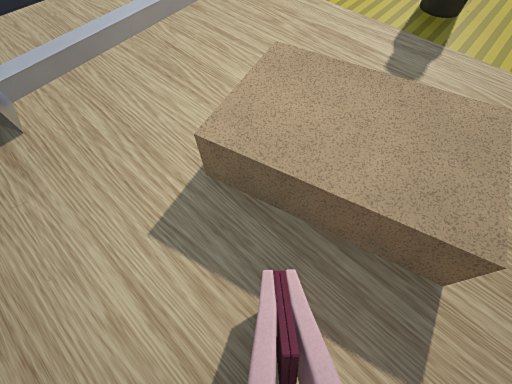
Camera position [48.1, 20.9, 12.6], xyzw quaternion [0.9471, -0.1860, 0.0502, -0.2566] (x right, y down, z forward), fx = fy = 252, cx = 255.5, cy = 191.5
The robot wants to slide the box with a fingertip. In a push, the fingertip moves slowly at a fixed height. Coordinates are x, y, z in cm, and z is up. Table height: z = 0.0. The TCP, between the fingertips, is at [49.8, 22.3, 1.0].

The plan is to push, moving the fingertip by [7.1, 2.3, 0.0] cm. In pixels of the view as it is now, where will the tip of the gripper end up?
[382, 192]

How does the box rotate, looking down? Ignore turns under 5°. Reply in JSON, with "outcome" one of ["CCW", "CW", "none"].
{"outcome": "CCW"}
